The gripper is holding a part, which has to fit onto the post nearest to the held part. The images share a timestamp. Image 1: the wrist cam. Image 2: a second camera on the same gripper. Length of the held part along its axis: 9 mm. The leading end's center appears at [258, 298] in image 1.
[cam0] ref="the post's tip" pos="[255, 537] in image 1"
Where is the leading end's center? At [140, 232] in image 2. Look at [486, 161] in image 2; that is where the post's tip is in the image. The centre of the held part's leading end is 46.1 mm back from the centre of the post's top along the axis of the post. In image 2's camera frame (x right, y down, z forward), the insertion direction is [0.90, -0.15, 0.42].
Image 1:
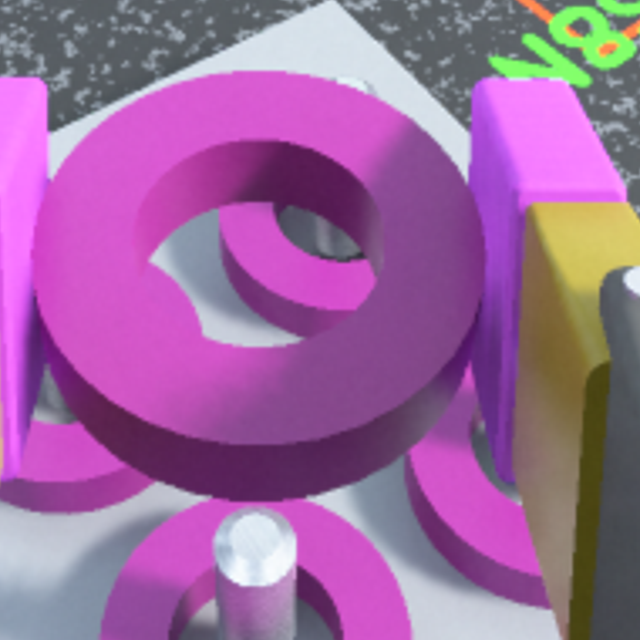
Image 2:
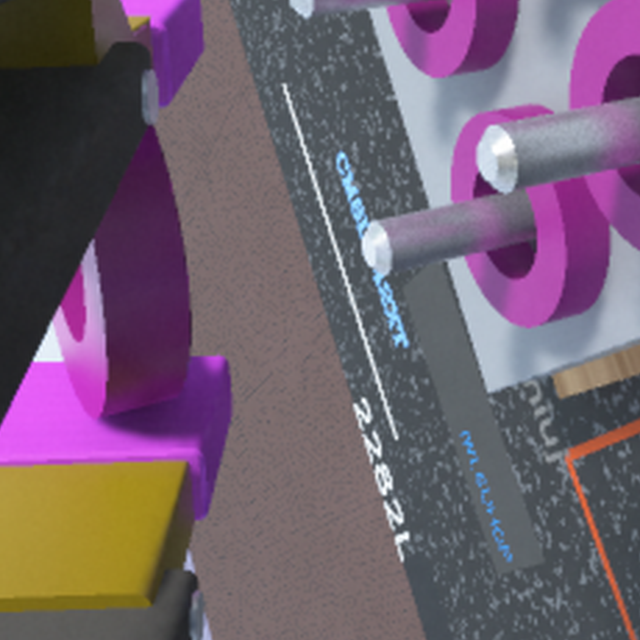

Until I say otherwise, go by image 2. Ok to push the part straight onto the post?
Yes. It's lined up and straight, so guide it straight on.
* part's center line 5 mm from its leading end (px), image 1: [258, 264]
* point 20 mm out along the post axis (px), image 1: [254, 441]
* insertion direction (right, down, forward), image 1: [0.00, 0.75, 0.67]
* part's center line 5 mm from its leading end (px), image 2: [96, 241]
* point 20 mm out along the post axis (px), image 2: [346, 190]
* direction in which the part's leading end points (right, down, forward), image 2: [0.90, -0.15, 0.42]
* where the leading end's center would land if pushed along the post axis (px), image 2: [492, 160]
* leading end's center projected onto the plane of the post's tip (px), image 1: [259, 549]
